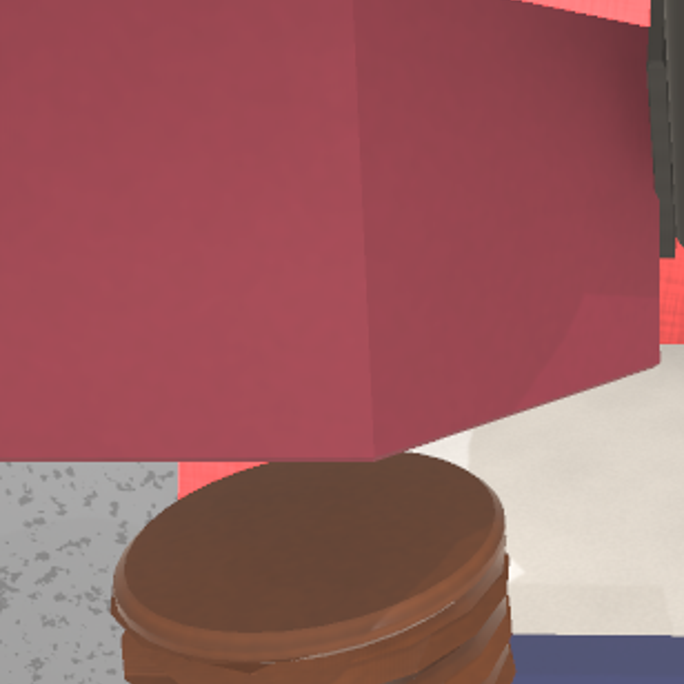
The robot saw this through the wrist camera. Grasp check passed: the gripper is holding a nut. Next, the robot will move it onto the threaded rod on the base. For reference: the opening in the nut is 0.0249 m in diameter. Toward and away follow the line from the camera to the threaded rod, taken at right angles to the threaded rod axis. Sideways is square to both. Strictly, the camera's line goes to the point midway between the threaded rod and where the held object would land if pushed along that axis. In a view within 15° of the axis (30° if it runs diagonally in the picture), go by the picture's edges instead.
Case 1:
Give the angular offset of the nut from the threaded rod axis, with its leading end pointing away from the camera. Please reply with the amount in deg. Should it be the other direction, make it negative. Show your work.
If it were straight, the nut would be seen about 69° from end-on
It's seen about 79° from end-on
Its back end leans 79 - 69 = 10° further from the camera, so its leading end points nearer to the camera
Answer: -10
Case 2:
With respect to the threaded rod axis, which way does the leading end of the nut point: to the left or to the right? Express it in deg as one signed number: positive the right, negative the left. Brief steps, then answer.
Leading end at (300, 367)
20 mm back along its center line: (282, 35)
If it were straight, that would be at (266, 33)
The difference has a component of 15.2 px to the right
At about 18.98 px/mm, that's 15.2 / 18.98 = 0.8 mm
Its back end leans asin(0.8 / 20) = 2° that way, so its leading end points to the left
Answer: -2
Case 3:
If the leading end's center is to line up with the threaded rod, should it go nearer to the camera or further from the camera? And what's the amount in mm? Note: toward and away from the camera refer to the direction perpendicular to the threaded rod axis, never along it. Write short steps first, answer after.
Leading end at (300, 367), threaded rod at (320, 525)
Gap along the axis ≈ 10.4 mm
Pushed straight on, it lands at (316, 516)
Its miss has a component of 9.9 px further from the camera
Scale that way ≈ 7.6 px/mm
Offset = 9.9 / 7.6 = 1.3 mm
Answer: 1.3 mm nearer
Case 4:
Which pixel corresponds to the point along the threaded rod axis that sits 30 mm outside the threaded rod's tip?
(272, 41)
